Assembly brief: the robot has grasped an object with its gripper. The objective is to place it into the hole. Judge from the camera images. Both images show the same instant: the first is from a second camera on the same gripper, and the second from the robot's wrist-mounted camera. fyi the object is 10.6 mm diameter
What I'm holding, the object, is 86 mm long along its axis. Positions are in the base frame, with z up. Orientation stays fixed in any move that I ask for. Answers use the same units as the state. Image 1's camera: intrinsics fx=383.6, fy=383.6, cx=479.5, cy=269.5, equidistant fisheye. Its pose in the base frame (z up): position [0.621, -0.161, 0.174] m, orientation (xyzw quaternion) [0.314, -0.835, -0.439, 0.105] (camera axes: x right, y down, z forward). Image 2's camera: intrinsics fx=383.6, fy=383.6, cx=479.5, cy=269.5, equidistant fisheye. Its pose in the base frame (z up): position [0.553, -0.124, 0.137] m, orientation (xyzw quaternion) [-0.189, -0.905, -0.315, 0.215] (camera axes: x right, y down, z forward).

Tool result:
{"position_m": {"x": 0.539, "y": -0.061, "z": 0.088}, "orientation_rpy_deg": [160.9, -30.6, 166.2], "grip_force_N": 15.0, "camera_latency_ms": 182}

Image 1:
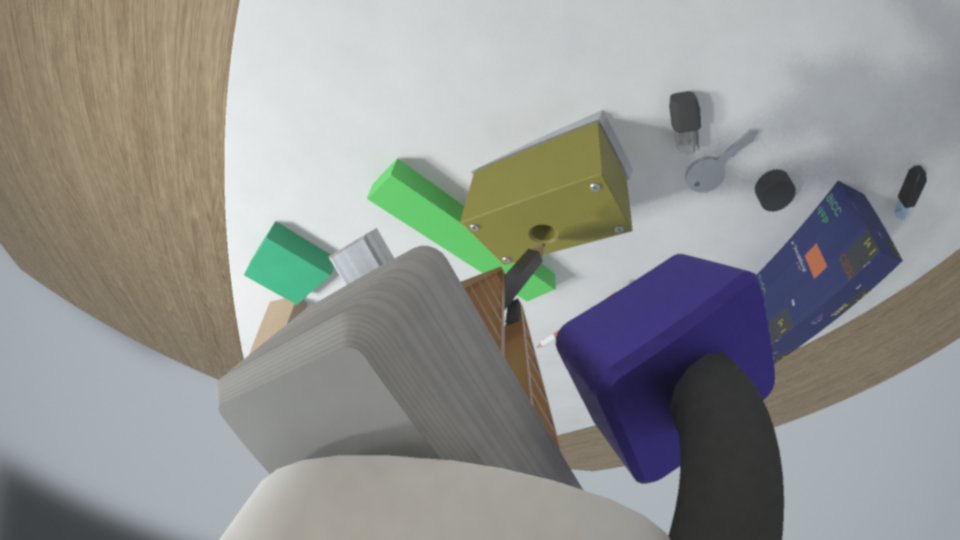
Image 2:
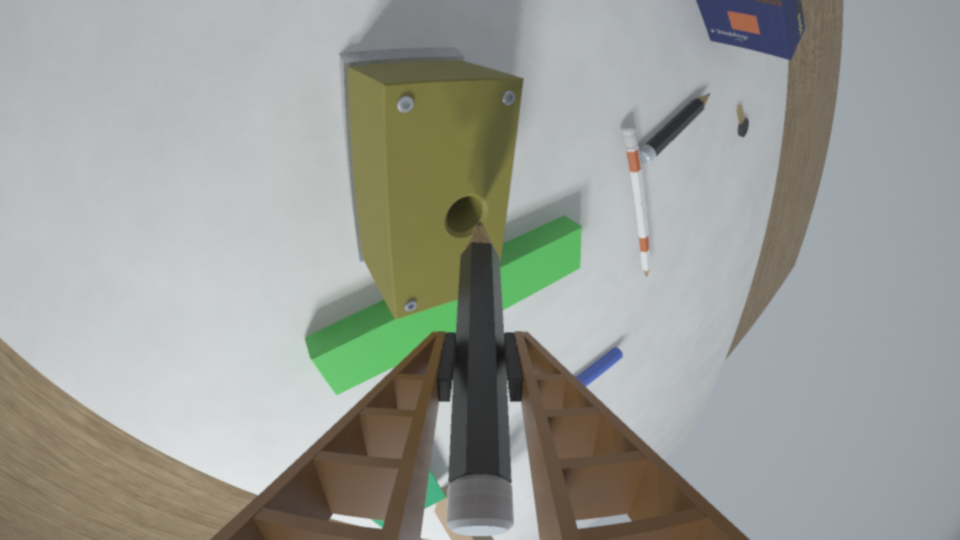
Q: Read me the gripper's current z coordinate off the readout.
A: 0.088 m
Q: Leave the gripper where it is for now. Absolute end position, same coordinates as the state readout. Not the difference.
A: {"x": 0.539, "y": -0.061, "z": 0.088}
